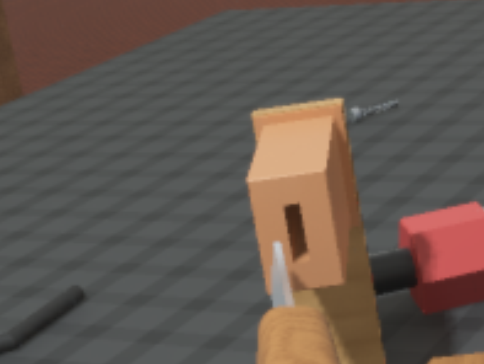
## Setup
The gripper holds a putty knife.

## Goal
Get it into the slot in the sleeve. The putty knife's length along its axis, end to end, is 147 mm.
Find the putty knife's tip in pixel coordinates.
(274, 259)
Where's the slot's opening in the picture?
(296, 233)
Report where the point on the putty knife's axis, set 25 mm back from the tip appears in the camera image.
(279, 290)
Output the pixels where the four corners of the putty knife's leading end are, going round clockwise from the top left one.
(273, 246), (276, 246), (274, 271), (271, 271)
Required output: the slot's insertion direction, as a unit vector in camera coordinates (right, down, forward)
[-0.01, -0.25, 0.97]
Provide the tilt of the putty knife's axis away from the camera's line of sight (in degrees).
13
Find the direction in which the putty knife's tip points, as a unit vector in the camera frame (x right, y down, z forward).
[-0.13, -0.11, 0.99]
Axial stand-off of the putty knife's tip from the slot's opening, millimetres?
4 mm
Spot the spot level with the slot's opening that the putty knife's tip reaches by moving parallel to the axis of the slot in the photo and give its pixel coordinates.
(275, 251)
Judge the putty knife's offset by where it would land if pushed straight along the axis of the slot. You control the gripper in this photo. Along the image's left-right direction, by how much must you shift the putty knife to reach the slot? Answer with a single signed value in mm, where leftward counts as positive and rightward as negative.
-3 mm
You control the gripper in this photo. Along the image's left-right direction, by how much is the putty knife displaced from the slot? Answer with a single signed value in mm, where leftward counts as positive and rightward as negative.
+3 mm
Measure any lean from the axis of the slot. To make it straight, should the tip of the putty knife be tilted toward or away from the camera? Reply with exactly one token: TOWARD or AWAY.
TOWARD
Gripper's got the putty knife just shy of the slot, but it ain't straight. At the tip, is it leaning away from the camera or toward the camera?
Away
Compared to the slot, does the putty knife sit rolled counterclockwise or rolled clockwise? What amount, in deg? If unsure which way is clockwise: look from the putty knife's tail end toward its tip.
12 degrees clockwise
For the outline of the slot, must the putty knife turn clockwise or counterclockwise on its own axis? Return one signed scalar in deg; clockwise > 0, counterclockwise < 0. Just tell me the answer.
-12
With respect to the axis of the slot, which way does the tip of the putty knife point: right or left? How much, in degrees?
5 degrees left
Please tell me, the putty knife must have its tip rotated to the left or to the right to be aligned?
To the right.
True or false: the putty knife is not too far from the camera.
False
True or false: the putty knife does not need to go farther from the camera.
True
